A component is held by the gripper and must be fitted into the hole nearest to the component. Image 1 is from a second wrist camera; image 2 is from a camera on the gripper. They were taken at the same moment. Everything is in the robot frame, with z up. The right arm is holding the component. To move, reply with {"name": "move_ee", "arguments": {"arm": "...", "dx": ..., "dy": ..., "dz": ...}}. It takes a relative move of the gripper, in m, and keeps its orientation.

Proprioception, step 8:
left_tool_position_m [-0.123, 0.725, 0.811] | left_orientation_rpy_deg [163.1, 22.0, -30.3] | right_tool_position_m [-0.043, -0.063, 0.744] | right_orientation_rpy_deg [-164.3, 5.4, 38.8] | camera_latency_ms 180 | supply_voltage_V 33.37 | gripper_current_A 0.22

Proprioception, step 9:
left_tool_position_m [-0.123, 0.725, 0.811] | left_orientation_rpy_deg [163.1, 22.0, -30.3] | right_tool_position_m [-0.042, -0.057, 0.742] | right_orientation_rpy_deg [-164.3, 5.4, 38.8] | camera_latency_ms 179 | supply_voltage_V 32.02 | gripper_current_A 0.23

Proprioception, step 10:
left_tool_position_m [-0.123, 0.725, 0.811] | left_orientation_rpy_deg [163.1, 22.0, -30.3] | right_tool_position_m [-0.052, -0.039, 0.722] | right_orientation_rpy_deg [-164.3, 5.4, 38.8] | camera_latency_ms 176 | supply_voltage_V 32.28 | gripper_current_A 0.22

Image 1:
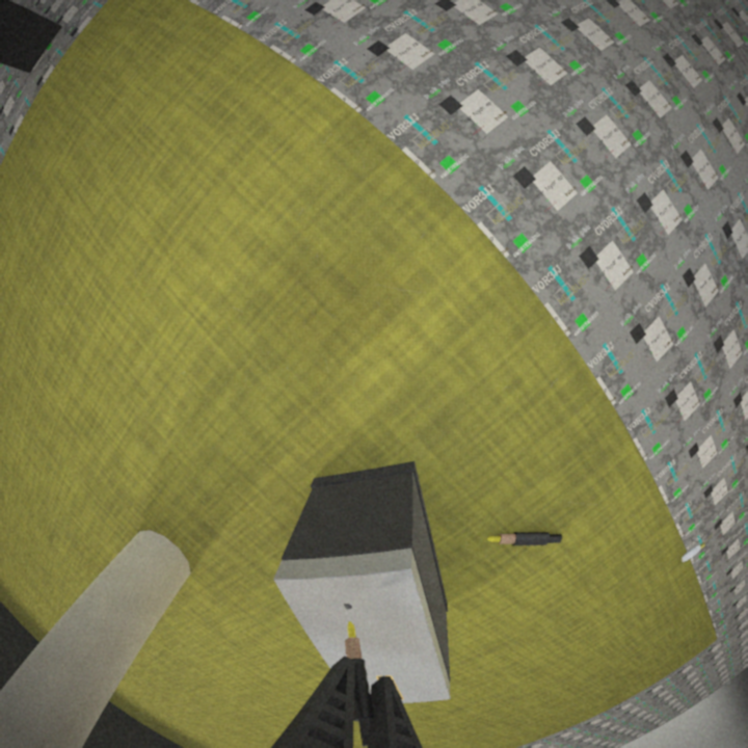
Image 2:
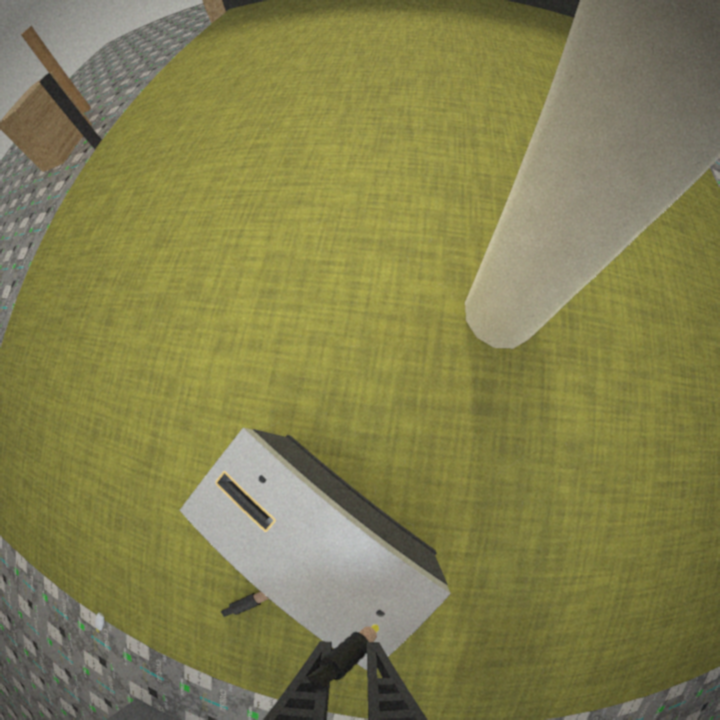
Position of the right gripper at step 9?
[-0.042, -0.057, 0.742]
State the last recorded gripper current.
0.22 A
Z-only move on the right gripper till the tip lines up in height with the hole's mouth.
{"name": "move_ee", "arguments": {"arm": "right", "dx": 0.000, "dy": 0.000, "dz": -0.010}}
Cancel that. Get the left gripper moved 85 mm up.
{"name": "move_ee", "arguments": {"arm": "left", "dx": 0.000, "dy": 0.000, "dz": 0.085}}
